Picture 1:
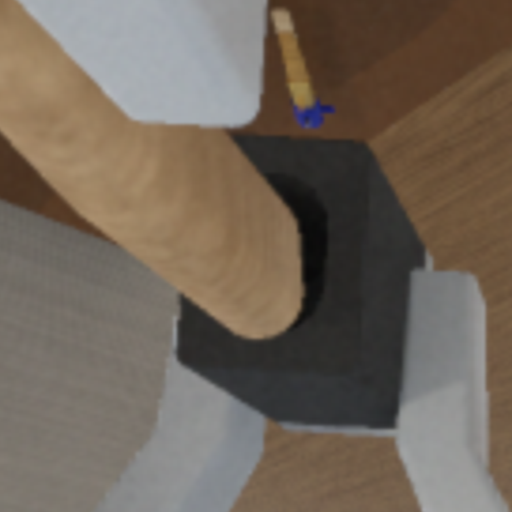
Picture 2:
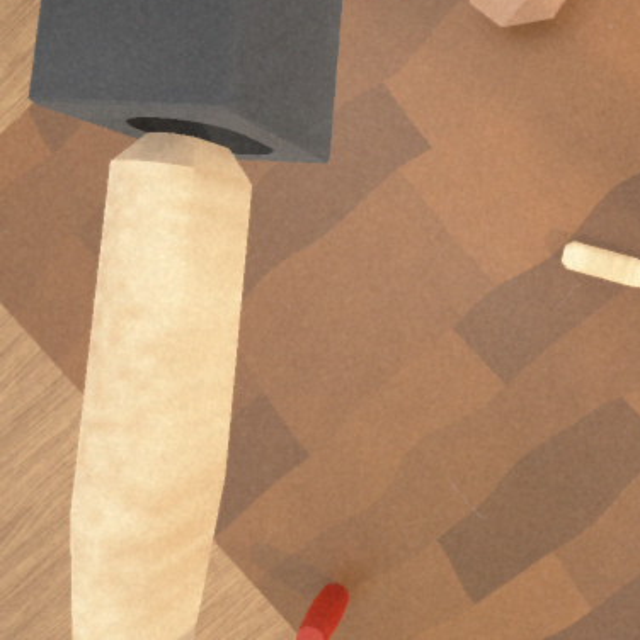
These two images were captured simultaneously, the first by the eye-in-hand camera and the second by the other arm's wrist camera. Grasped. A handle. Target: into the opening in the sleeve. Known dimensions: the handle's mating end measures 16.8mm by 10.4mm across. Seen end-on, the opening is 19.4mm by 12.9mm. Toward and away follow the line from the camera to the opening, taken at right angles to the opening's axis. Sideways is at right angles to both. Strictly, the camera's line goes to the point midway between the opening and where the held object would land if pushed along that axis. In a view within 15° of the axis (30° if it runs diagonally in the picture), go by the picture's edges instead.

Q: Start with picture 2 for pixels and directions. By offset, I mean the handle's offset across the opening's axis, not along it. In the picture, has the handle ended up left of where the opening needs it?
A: Yes

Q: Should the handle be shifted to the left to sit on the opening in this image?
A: No

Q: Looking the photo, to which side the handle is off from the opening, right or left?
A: Left

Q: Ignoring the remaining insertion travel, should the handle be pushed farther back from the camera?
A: Yes.

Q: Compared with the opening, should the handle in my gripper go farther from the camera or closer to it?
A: It should go farther from the camera.
